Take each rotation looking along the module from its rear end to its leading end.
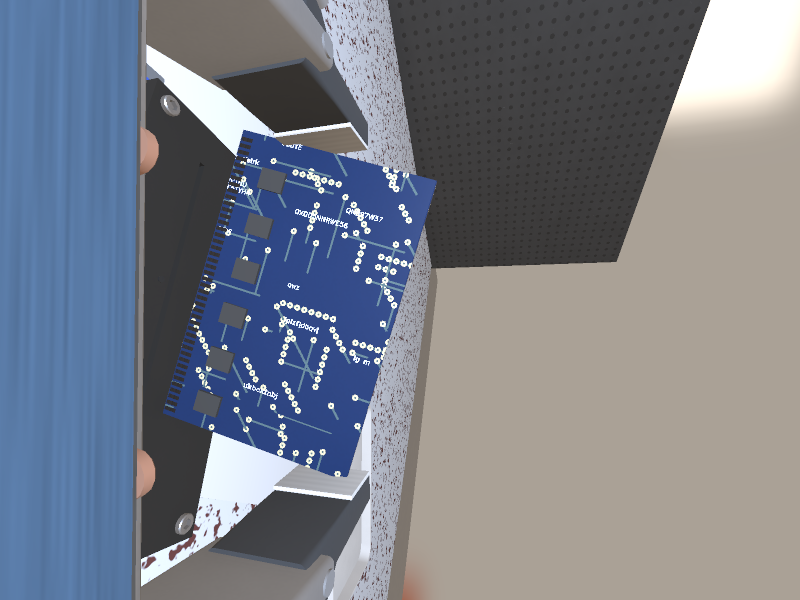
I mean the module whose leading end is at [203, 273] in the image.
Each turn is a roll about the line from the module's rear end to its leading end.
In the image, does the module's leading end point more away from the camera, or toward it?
away
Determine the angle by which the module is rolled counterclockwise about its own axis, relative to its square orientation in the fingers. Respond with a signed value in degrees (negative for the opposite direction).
1.2
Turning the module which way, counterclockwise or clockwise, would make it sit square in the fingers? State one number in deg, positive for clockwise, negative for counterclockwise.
1.2
